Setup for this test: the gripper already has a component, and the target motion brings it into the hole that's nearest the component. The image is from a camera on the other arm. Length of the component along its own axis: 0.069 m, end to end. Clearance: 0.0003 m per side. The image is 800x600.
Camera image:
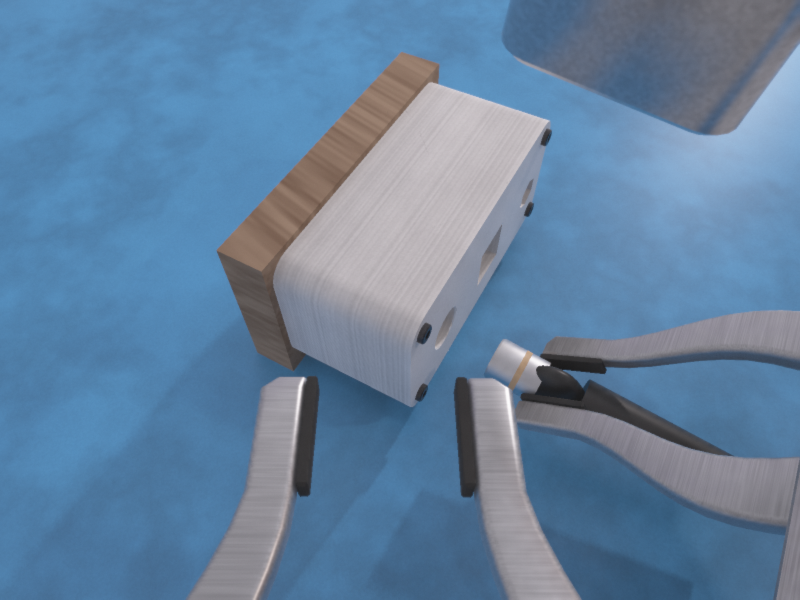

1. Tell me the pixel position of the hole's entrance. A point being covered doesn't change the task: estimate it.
[445, 328]
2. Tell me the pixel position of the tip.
[493, 357]
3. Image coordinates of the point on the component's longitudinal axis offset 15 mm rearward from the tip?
[544, 384]
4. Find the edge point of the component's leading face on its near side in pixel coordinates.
[492, 356]
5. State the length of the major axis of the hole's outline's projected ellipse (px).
45
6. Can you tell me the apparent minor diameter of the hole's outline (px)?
9
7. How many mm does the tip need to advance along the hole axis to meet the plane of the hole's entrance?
15.2 mm
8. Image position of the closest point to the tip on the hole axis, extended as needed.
[496, 351]
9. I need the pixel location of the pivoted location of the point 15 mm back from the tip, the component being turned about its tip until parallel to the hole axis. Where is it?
[545, 381]
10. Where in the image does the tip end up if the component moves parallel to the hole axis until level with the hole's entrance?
[443, 333]
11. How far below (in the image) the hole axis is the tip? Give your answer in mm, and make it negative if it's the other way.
+1.8
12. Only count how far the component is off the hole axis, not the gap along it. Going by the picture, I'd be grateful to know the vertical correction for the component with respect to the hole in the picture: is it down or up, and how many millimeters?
Up, 1.8 mm
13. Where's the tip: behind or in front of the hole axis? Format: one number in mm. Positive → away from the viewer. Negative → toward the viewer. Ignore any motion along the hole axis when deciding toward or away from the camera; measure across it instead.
0.0
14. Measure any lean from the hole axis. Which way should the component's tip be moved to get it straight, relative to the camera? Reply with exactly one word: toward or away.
away
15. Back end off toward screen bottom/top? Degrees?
Toward screen bottom, 4°
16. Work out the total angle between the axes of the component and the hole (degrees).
5
